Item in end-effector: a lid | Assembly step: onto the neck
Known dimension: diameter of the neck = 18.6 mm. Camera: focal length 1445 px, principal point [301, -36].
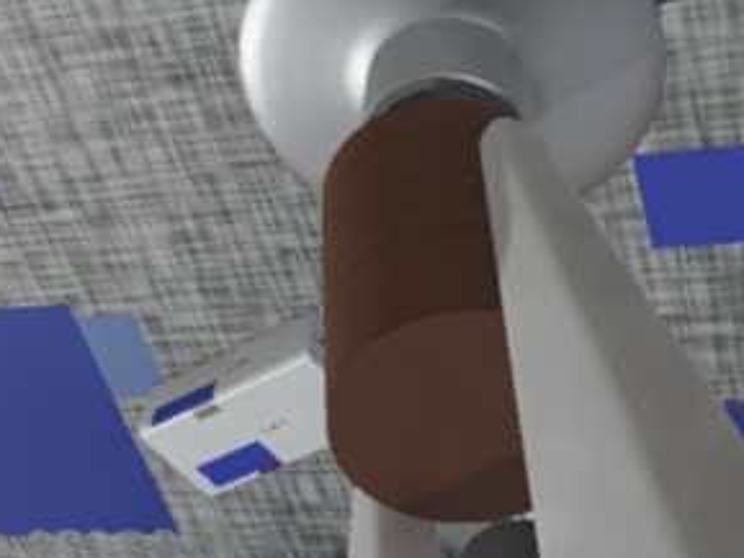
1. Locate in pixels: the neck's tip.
[444, 145]

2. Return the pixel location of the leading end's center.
[440, 196]

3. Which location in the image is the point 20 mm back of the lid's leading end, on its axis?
[458, 333]

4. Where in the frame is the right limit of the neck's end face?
[532, 151]

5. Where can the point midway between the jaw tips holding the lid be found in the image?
[444, 247]

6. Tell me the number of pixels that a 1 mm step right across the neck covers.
9.4

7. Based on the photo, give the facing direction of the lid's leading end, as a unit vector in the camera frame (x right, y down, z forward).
[0.00, -0.47, 0.88]

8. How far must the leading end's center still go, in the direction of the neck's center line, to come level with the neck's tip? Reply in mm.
7.8 mm

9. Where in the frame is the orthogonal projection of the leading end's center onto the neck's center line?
[442, 193]

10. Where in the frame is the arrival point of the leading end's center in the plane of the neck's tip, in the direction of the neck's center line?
[442, 149]

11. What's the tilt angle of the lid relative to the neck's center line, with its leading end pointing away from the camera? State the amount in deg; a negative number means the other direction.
2

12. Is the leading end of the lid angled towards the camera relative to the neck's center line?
no

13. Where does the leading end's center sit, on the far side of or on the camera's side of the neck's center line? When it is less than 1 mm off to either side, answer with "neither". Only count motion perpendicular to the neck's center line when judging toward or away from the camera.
neither

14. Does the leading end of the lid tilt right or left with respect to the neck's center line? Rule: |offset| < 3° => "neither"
left

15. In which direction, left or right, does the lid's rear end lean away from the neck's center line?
right

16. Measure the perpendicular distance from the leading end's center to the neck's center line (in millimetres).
0.6

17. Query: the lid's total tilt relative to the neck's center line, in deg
7
